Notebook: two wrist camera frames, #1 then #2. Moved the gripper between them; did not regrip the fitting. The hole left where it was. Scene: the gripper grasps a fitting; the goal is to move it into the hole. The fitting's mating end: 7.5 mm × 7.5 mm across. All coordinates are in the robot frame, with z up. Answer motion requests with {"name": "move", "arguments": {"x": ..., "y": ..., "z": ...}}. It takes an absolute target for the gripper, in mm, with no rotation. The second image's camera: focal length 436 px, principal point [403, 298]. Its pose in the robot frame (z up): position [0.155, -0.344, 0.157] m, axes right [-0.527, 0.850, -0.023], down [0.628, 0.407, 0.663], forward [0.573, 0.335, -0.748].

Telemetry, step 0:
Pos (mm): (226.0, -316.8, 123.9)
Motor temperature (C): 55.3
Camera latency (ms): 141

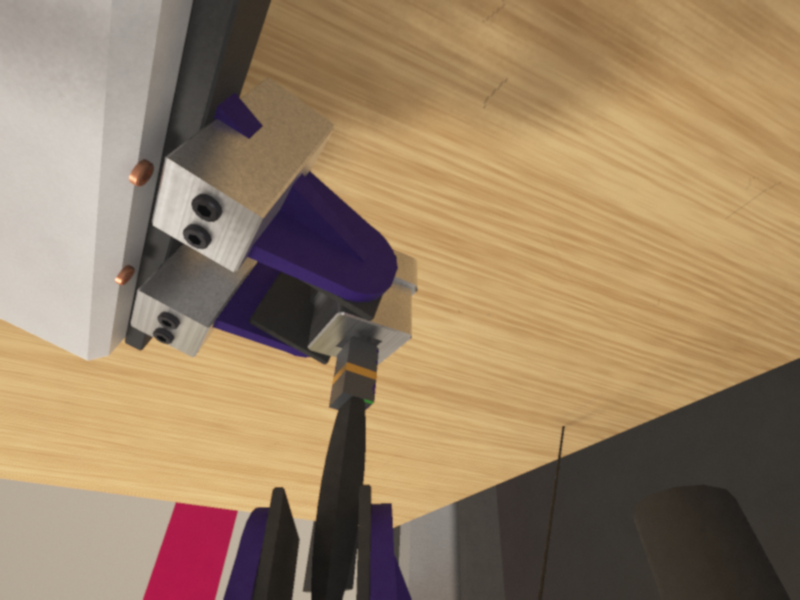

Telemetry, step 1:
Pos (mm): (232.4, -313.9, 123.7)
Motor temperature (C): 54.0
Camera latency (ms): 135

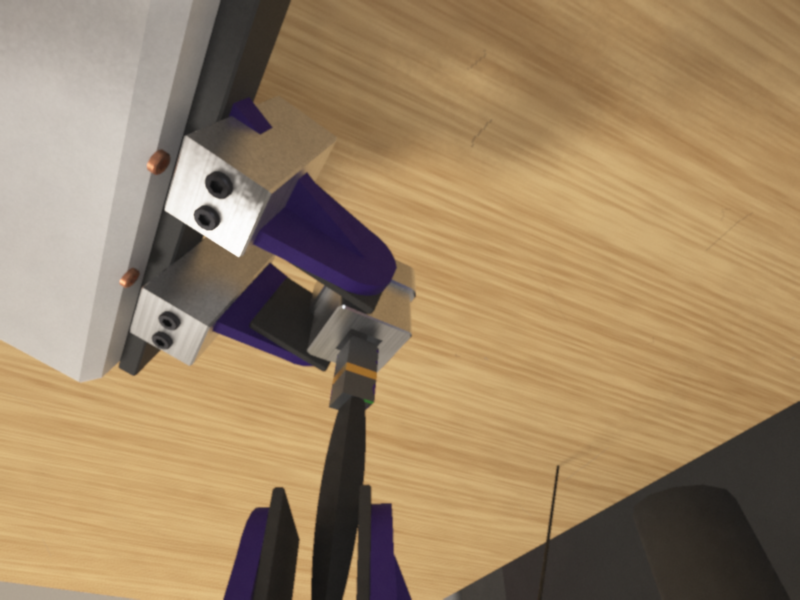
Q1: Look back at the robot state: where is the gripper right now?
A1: (232.4, -313.9, 123.7)
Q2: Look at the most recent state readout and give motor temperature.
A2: 54.0 C
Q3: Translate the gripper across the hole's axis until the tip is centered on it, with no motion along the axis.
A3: {"name": "move", "arguments": {"x": 232.4, "y": -313.9, "z": 123.7}}
